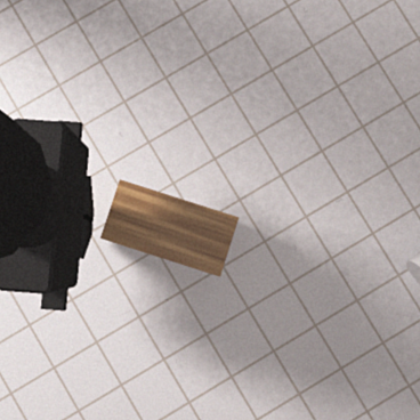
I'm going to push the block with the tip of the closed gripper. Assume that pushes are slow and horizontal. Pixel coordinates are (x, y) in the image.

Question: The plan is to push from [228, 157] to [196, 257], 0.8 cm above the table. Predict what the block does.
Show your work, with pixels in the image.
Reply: In the image, it goes mostly down.
The center of mass is at [171, 229].
The push's line passes right of the center of mass.
Pushing down, right of the center of mass, turns it clockwise.
Answer: It slides, and turns clockwise by about 50° (seen from above).
